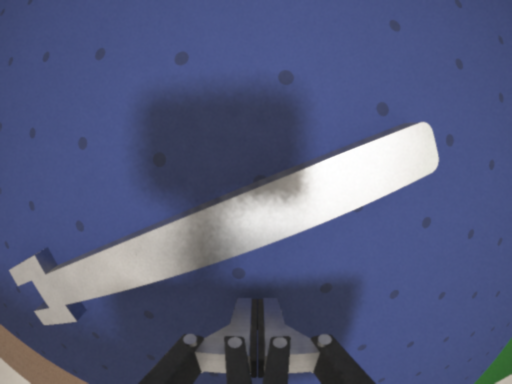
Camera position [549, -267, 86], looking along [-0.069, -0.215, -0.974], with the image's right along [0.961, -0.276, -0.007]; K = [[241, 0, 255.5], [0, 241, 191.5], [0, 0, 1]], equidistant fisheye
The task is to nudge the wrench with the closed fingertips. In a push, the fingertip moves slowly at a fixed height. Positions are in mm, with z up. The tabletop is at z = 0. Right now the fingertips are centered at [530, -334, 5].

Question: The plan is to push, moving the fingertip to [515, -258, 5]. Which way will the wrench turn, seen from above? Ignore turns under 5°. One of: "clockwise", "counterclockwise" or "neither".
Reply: counterclockwise

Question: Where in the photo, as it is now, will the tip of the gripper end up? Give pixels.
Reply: [157, 141]

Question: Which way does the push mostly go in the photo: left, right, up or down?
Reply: up

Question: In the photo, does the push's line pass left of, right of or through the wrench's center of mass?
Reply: Right of it

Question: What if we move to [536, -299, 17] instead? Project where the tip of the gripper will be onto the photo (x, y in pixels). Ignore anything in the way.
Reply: [243, 249]
